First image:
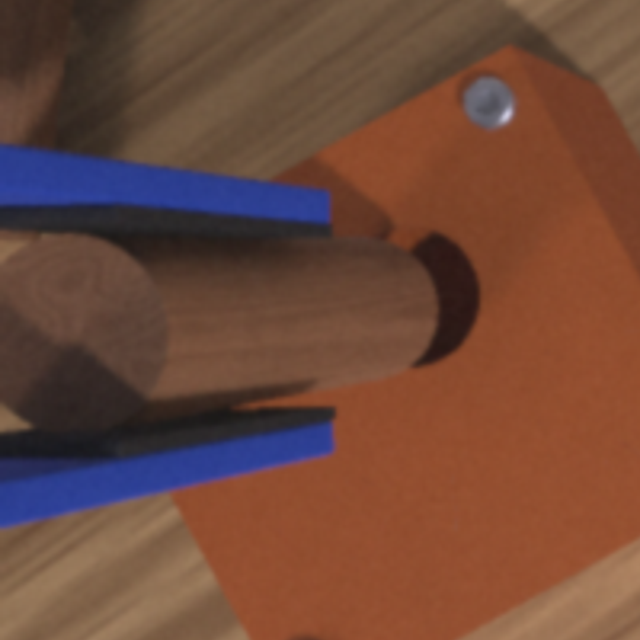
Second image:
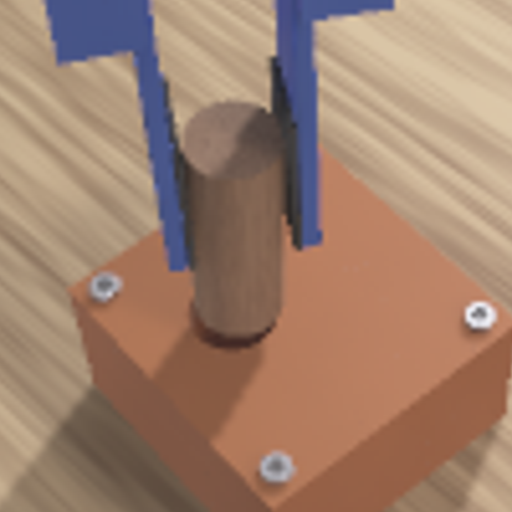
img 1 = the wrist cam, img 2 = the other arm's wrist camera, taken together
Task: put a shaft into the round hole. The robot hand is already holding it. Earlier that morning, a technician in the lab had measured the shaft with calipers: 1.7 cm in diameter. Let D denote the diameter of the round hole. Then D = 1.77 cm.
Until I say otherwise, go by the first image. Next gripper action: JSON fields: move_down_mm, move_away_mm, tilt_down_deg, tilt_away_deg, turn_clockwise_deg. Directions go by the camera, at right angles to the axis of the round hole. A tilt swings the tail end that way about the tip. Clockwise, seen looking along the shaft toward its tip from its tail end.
{"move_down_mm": -1.4, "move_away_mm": -1.8, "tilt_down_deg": -2, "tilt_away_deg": -2, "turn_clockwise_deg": 0}
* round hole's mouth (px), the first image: [409, 296]
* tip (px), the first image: [367, 309]
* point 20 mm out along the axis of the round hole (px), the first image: [323, 297]
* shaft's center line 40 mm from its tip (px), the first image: [128, 329]
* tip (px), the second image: [239, 298]
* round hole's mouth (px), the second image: [233, 312]
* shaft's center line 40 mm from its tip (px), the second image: [233, 165]
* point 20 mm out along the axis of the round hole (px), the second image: [225, 249]
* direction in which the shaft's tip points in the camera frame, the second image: [-0.07, 0.55, 0.83]
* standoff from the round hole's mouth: 7 mm
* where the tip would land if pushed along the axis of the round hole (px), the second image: [241, 318]
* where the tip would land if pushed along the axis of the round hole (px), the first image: [395, 308]
